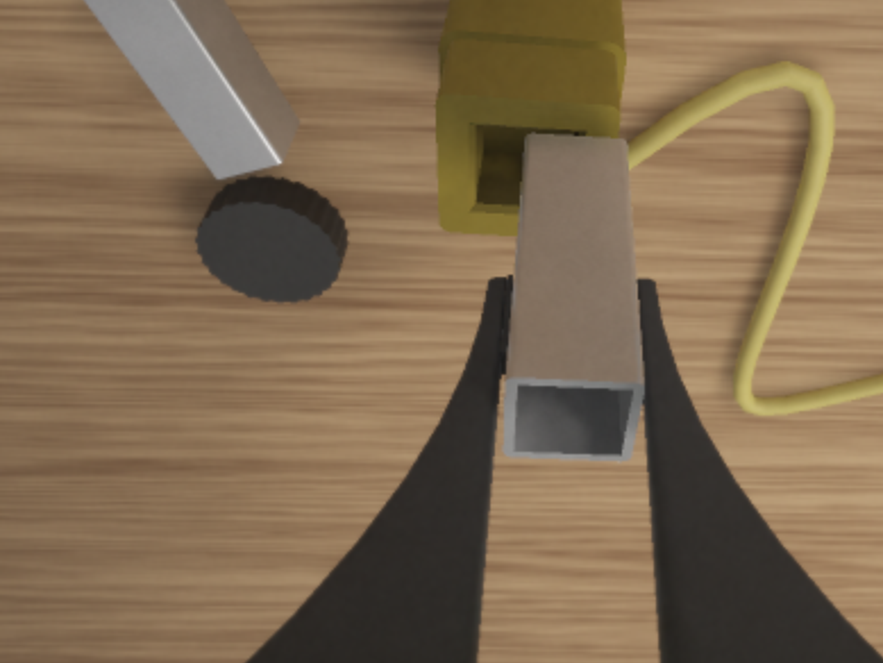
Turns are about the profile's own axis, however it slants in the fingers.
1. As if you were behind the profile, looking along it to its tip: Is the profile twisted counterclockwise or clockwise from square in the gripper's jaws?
Clockwise

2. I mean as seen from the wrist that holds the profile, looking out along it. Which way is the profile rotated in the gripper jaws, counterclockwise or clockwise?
Clockwise
